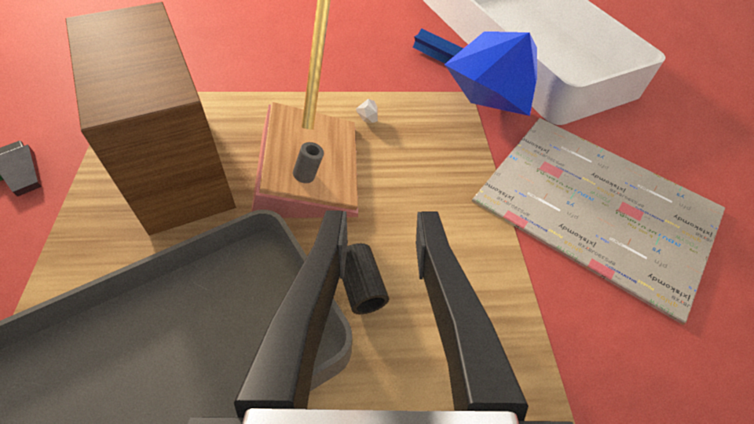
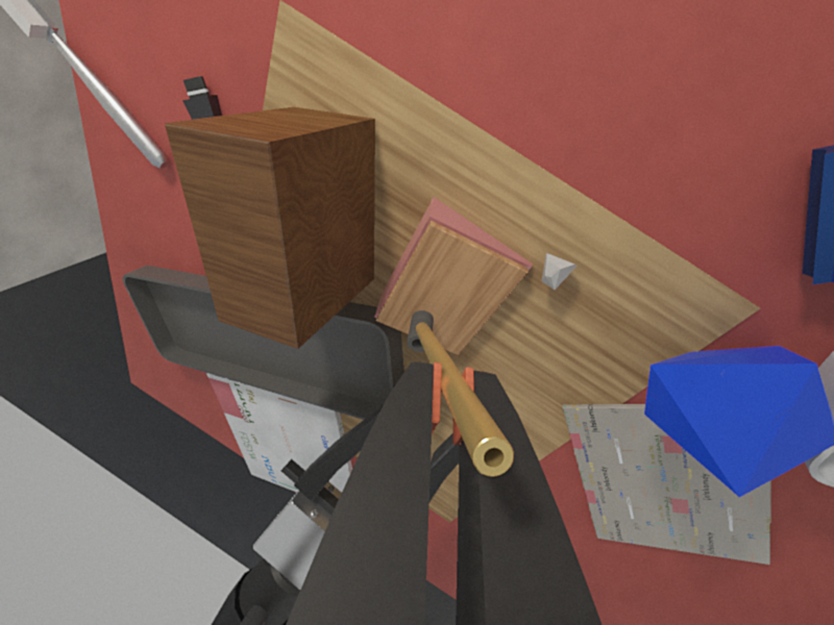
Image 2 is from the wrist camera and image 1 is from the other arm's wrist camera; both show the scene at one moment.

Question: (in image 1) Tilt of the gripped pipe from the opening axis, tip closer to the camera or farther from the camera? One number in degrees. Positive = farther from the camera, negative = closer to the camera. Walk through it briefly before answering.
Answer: If it were straight, the gripped pipe would be seen about 48° from end-on
It's seen about 83° from end-on
Its rear end leans 83 - 48 = 35° farther from the camera, so its tip points closer to the camera
Answer: -35
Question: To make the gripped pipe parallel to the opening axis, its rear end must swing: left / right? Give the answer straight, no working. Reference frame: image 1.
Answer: right
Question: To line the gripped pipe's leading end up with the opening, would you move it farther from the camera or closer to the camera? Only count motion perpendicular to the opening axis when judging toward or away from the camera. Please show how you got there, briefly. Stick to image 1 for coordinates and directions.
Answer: Image 1: tip at (307, 128), opening at (312, 150)
Image 2: tip at (422, 328), opening at (418, 344)
Let g be the gap along the axis, d the offset away from image 1's camera, and s the offset to the right in image 1
s ≈ -6.3 mm
In image 1 it looks 10.0 mm out along the axis: 0.72 g + 0.7 d + 0.01 s = 10.0
In image 2 it looks -7.7 mm out along the axis: 0.72 g - 0.6 d + 0.35 s = -7.7
Solving: g = 2.3 mm, d = 12.0 mm
Answer: closer
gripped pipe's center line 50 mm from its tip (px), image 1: (320, 29)
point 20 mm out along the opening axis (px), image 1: (322, 122)
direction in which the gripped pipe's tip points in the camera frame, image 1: [-0.17, 0.94, 0.28]
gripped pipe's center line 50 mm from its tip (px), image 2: (433, 349)
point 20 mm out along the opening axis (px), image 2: (414, 373)
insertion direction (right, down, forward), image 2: [0.11, -0.65, 0.75]
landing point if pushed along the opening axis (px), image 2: (422, 325)
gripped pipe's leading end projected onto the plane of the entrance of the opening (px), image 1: (306, 131)
